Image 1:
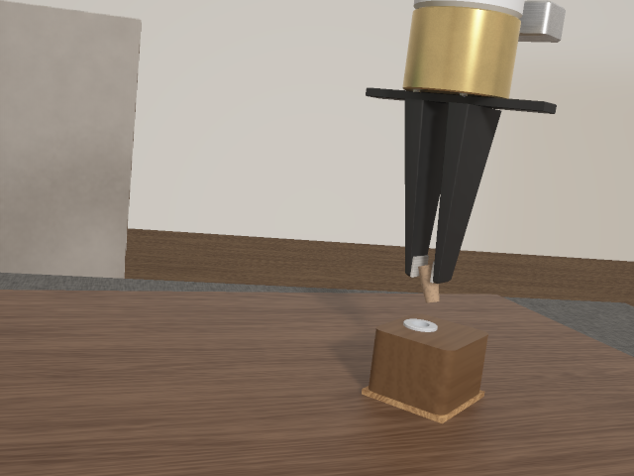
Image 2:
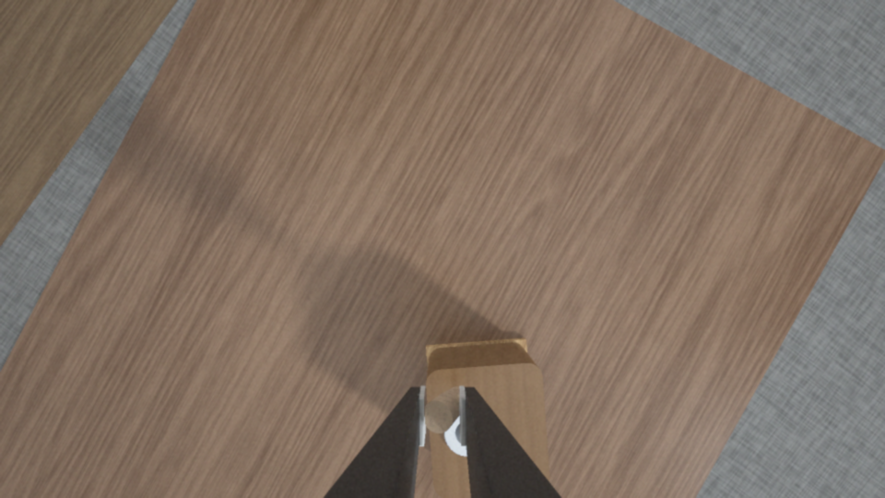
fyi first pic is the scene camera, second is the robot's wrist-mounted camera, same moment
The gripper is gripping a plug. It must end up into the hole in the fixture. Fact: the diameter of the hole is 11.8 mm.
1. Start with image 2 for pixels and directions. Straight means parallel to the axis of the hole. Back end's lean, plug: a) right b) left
b

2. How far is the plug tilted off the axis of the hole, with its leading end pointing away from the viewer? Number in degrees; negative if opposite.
5

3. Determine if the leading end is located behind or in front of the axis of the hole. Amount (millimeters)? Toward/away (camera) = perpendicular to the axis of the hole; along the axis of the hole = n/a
in front, 21.2 mm

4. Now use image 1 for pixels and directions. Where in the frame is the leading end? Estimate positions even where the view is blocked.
(432, 302)

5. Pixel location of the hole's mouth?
(420, 323)

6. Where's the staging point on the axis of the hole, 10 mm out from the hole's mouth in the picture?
(422, 308)

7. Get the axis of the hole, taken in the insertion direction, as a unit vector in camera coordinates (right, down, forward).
[-0.11, 0.98, 0.16]

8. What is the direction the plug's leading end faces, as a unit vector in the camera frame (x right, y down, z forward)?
[0.14, 0.99, -0.10]

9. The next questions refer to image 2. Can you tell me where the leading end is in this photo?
(457, 397)

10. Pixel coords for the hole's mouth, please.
(467, 433)

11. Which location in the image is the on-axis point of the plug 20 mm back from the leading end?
(441, 412)

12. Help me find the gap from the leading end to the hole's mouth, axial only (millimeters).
10.4 mm

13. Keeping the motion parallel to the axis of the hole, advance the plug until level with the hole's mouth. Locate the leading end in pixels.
(457, 388)

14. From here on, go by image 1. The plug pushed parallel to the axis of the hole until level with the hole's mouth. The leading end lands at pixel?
(430, 317)

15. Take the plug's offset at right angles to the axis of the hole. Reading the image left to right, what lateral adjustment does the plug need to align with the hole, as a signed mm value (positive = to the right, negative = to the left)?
-5.8 mm

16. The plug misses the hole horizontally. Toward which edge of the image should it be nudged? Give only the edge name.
left

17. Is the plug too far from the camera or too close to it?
Too far from the camera, by 20.5 mm.

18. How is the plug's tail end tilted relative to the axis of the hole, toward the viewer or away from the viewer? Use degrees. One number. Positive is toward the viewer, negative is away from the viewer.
-13

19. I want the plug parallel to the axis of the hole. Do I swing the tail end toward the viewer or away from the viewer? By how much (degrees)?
toward, 13 degrees
